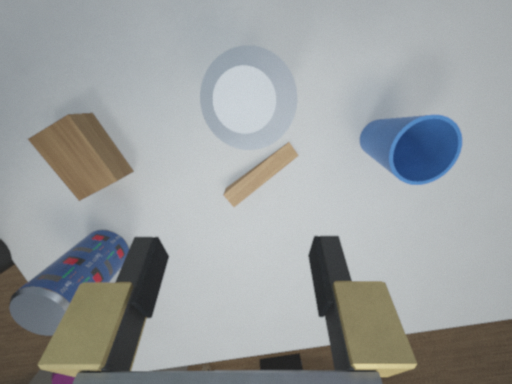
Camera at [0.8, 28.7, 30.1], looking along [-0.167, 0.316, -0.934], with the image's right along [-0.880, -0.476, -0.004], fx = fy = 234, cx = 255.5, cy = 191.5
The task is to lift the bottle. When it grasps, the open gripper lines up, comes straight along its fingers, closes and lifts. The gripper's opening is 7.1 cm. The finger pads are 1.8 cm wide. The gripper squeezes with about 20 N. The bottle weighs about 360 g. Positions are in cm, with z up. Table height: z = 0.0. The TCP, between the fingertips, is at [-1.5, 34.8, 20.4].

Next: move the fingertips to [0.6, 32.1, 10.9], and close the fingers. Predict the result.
It slips out as the fingers close.
